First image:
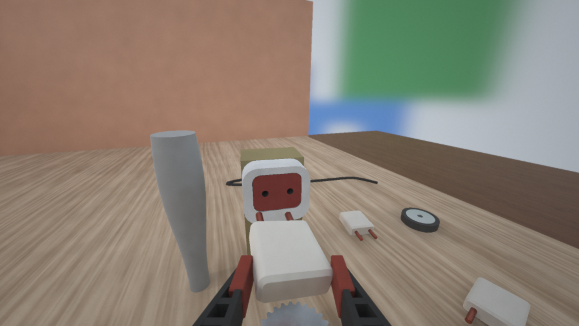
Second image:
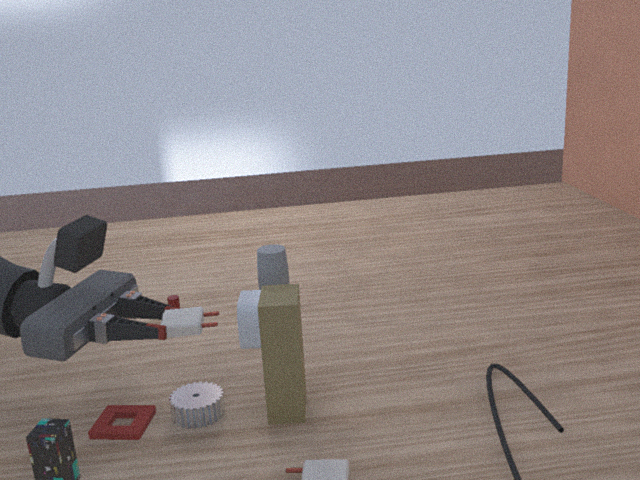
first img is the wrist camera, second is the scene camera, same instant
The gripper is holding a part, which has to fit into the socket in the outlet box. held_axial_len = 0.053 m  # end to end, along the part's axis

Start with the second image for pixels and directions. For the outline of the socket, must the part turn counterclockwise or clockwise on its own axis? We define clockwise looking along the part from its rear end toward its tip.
counterclockwise
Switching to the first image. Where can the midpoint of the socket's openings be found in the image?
[277, 192]
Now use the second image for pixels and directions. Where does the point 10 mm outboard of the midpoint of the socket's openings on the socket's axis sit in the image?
[230, 317]
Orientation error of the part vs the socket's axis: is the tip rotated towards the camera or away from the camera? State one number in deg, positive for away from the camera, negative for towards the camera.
1
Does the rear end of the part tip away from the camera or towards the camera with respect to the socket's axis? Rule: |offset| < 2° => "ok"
ok
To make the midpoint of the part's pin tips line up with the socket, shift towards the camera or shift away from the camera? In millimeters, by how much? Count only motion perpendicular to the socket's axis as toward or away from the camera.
towards, 7.5 mm
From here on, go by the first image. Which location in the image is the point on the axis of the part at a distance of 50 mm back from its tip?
[295, 282]
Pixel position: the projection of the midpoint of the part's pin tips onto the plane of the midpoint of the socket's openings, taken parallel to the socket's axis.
[269, 197]
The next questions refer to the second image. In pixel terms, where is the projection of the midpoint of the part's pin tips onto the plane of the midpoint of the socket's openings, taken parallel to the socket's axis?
[242, 317]
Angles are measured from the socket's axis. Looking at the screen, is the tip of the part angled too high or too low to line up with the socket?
Too high
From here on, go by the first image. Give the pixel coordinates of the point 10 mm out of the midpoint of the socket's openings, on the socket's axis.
[280, 198]
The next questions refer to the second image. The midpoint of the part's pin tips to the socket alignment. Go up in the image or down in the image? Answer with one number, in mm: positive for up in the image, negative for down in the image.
0.5
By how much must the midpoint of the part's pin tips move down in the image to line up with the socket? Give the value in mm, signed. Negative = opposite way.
-0.5
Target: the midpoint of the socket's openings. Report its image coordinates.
[241, 316]
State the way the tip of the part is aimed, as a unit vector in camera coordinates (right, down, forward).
[0.99, -0.10, 0.01]
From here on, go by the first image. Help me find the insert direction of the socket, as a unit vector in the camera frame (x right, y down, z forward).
[-0.23, -0.31, 0.92]
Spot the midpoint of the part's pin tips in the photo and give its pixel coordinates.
[273, 214]
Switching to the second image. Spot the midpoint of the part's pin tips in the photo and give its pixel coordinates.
[218, 318]
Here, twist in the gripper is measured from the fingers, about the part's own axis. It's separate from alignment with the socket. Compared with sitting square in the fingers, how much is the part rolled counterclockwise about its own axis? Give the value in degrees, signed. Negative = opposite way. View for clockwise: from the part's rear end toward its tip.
-10
